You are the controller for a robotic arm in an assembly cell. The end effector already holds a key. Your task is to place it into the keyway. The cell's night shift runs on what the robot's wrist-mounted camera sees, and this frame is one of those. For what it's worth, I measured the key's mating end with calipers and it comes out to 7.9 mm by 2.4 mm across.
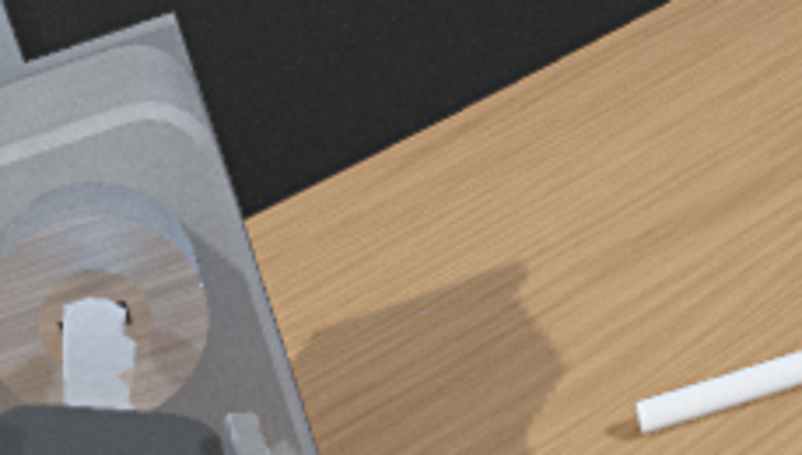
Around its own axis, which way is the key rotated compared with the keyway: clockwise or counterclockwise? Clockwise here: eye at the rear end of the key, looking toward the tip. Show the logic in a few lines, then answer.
Across its tip, its midline runs from [87, 307] to [107, 309]
Matched to the keyway, that would run from [88, 311] to [107, 305]
So it's rolled about 25° clockwise
Answer: Clockwise
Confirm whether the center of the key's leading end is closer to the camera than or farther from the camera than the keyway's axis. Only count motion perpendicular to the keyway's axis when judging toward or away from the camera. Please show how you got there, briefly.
Tip at [97, 308], keyway at [95, 322]
Gap along the axis ≈ 6.6 mm
Pushed straight in, it lands at [96, 288]
Its miss has a component of 34.3 px closer to the camera
Scale that way ≈ 7.58 px/mm
Offset = 34.3 / 7.58 = 4.5 mm
Answer: Closer
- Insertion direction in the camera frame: [0.00, -0.26, 0.97]
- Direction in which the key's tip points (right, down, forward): [0.00, -0.26, 0.97]
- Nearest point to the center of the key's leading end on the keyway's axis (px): [96, 343]
